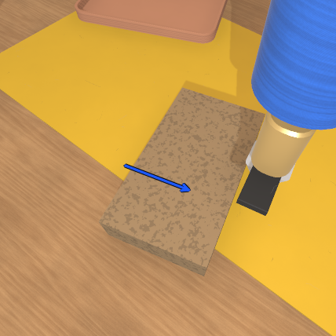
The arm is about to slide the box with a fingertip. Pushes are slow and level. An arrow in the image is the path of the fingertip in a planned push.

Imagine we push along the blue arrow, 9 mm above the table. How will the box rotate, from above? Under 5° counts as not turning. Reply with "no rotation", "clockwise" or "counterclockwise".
counterclockwise
